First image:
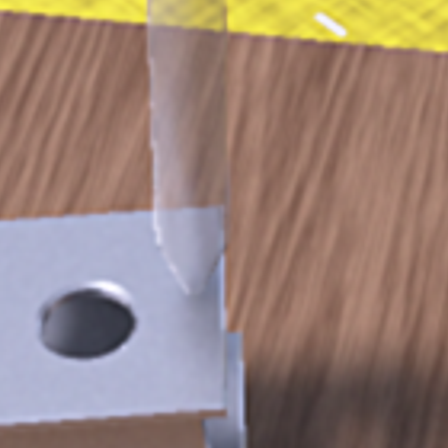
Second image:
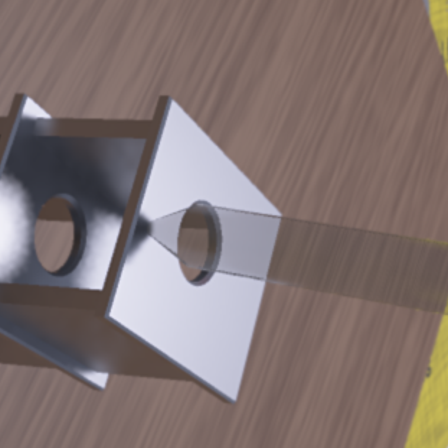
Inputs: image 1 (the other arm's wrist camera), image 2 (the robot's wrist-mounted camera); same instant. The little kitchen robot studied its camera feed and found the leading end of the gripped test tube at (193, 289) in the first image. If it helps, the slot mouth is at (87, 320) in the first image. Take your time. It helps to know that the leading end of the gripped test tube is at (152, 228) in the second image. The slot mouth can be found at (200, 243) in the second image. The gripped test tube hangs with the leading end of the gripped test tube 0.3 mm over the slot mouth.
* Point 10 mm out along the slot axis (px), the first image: (74, 263)
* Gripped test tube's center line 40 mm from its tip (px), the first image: (186, 7)
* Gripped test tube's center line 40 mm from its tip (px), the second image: (404, 271)
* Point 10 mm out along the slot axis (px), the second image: (261, 246)
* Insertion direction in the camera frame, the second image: [-0.95, -0.06, 0.30]
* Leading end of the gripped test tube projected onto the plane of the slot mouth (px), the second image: (150, 228)
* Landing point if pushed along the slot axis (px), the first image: (194, 291)
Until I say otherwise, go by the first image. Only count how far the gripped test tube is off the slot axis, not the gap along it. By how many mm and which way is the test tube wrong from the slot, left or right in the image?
13 mm right
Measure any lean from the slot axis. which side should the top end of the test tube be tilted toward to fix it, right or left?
left
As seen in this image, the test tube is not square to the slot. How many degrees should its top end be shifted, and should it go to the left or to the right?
7 degrees, to the left
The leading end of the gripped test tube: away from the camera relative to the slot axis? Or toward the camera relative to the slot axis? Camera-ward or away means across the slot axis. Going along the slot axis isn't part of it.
Away
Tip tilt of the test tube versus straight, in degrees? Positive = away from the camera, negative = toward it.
-7°
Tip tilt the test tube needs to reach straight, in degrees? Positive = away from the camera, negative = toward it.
+7°
